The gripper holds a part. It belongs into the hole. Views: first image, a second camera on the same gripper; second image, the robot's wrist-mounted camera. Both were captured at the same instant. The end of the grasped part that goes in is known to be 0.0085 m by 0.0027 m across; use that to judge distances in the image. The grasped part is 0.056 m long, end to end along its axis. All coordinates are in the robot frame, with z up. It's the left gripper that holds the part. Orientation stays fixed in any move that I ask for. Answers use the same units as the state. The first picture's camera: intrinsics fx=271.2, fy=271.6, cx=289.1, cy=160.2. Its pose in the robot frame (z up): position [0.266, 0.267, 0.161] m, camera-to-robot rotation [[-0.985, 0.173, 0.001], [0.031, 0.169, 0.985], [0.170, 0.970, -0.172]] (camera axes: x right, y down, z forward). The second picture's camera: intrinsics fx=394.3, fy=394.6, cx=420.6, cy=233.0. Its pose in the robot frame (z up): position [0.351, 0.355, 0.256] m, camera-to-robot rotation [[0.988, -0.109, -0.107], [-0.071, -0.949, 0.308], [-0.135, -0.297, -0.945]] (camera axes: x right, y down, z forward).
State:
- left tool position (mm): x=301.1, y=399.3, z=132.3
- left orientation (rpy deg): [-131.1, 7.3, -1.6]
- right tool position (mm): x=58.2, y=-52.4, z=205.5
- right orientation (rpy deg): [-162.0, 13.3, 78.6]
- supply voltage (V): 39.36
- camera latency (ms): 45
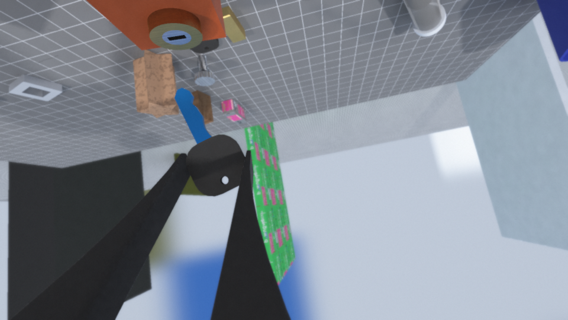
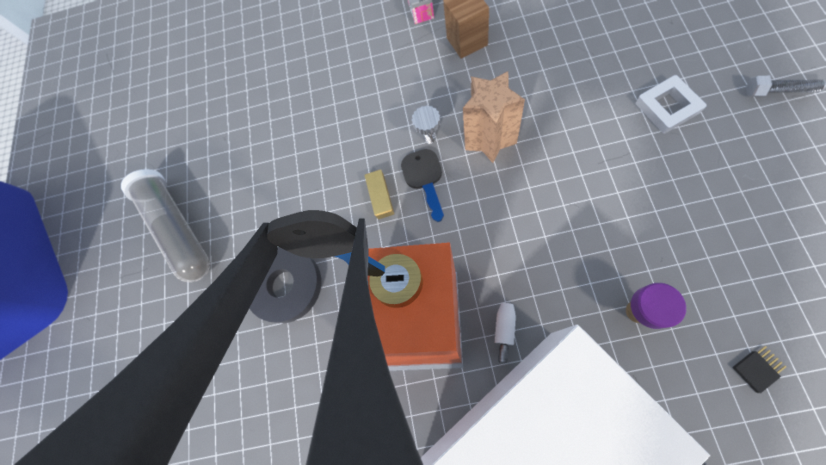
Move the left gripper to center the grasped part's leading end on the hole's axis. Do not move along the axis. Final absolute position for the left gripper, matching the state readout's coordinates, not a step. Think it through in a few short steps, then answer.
Now at x=301.1, y=399.3, z=132.3
Move by x=0.5, y=7.3, z=-0.8
x: 301.1 + 0.5 = 301.6
y: 399.3 + 7.3 = 406.6
z: 132.3 - 0.8 = 131.5
So: x=301.6, y=406.6, z=131.5
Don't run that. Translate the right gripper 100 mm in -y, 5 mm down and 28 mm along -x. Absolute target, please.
x=30.2, y=-152.4, z=200.5
